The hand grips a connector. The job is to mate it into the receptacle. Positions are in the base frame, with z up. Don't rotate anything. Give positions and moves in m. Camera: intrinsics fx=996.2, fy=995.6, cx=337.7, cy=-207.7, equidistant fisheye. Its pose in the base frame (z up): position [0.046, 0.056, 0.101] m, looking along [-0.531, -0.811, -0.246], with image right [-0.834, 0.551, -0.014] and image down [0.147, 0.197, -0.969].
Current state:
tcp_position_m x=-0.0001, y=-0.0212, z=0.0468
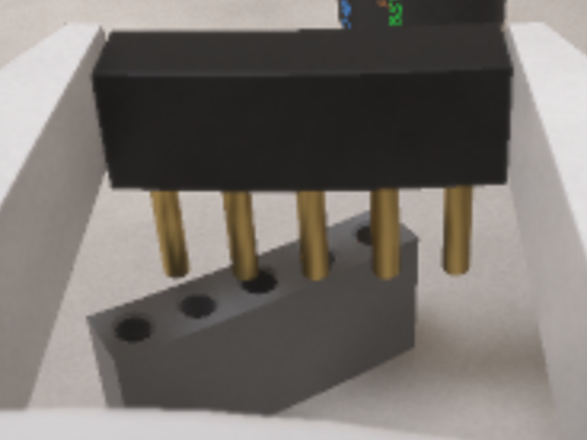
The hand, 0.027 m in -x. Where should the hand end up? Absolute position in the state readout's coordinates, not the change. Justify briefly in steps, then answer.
Now at x=-0.0001, y=-0.0212, z=0.0468
Move by x=-0.0270, y=0.0000, z=0.0000
x: -0.0001 - 0.0270 = -0.0271
y: -0.0212 + 0.0000 = -0.0212
z: 0.0468 + 0.0000 = 0.0468
=> x=-0.0271, y=-0.0212, z=0.0468
